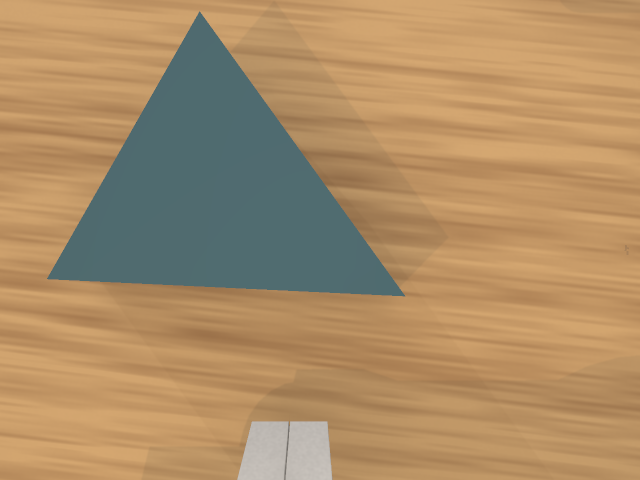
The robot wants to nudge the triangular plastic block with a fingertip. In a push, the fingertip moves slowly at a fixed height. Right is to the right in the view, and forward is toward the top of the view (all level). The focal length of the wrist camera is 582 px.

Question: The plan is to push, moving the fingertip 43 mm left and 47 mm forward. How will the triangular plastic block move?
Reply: It slides, and turns clockwise by about 30° (seen from above).
